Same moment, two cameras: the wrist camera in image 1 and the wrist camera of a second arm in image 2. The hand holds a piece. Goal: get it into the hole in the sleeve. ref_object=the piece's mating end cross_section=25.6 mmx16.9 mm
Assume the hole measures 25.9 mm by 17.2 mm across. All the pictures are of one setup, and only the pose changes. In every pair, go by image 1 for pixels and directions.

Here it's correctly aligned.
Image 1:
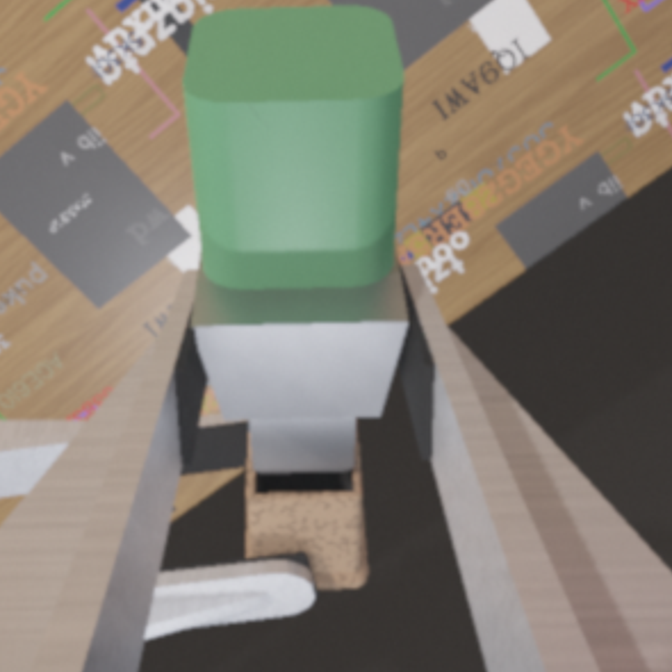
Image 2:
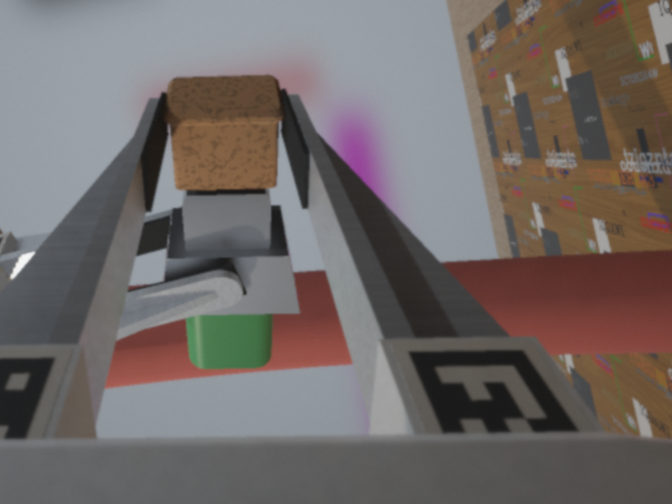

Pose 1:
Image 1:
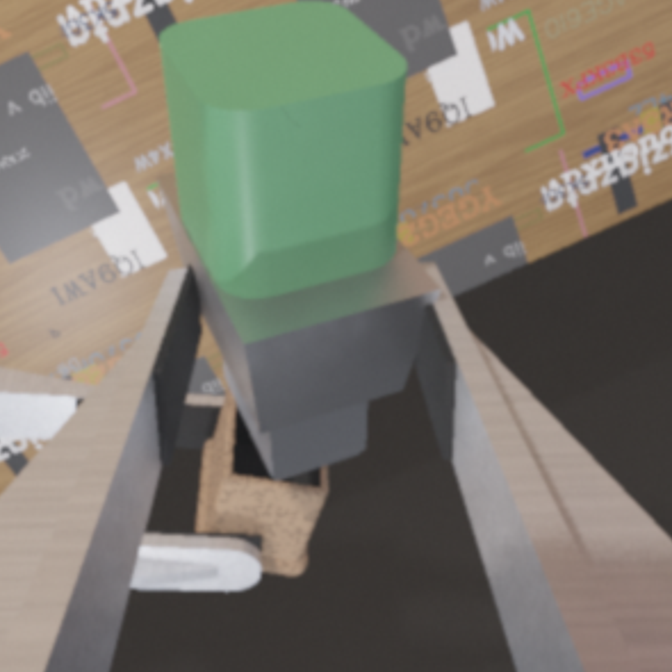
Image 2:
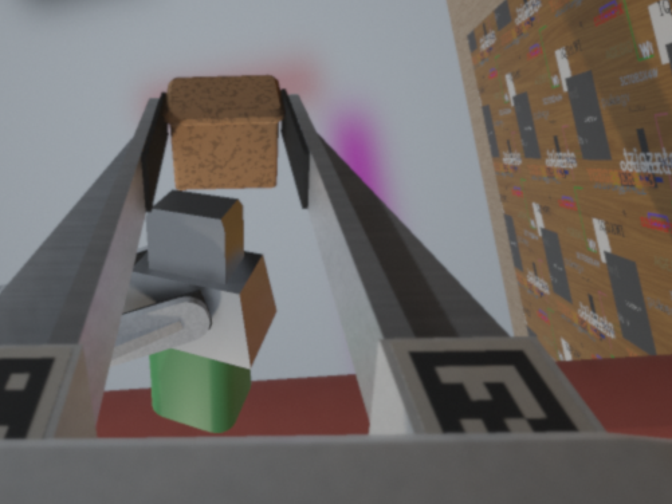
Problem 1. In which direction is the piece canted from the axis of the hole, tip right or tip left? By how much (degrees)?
Right, 14°

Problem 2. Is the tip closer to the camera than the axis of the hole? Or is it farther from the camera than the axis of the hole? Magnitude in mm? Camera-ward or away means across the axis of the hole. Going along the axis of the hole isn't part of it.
Closer, 9 mm

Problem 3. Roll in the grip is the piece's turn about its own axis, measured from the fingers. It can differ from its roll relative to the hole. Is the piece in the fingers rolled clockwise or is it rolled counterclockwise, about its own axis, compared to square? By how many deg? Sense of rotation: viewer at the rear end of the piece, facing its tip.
Counterclockwise, 21°

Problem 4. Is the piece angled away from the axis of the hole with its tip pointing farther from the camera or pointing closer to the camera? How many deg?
Farther, 4°

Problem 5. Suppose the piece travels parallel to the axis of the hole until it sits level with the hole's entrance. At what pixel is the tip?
(276, 467)

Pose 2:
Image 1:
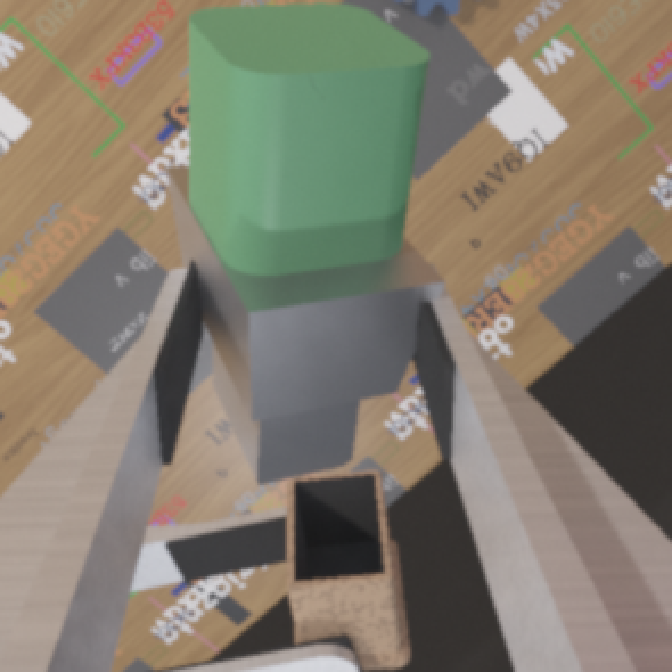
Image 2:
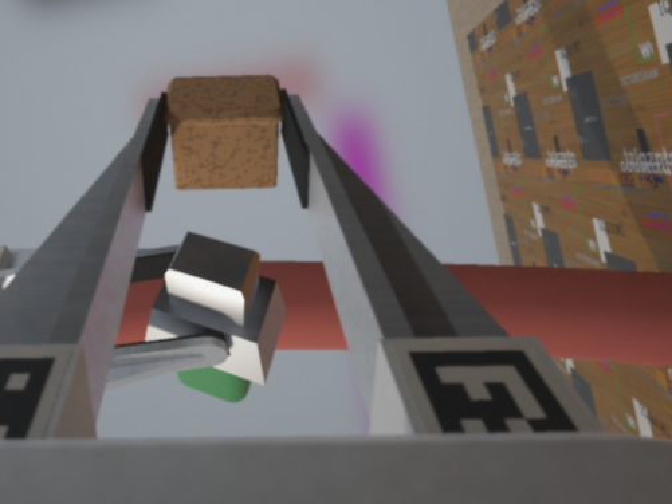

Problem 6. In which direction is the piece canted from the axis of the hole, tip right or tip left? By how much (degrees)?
Left, 11°

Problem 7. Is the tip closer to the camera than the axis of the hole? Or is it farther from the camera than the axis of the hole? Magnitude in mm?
Closer, 4 mm

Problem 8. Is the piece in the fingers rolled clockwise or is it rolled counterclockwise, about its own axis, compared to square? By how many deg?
Counterclockwise, 20°

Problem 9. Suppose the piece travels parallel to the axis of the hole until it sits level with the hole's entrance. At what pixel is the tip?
(301, 546)

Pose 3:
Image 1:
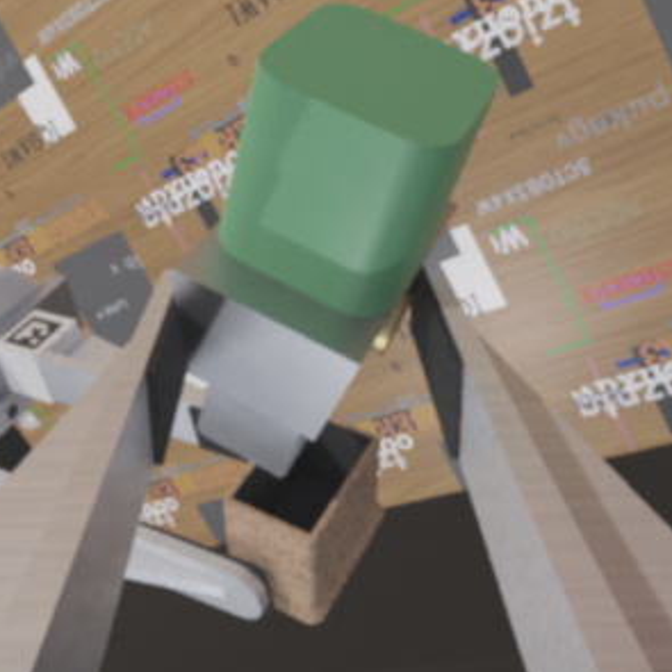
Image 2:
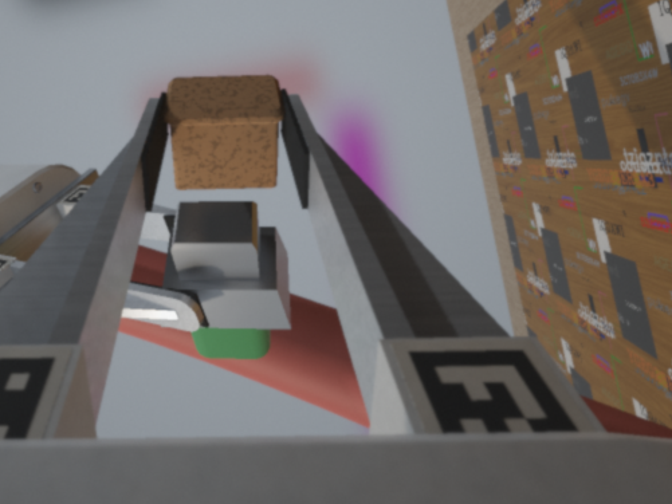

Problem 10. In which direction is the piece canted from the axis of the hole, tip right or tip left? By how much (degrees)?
Left, 14°

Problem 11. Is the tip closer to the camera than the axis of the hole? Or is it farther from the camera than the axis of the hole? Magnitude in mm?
Closer, 1 mm

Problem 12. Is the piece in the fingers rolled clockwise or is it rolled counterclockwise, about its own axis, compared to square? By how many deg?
Clockwise, 26°

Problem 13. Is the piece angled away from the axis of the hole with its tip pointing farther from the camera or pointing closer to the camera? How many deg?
Farther, 4°

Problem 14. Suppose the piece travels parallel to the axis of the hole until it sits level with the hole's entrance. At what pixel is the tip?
(273, 472)
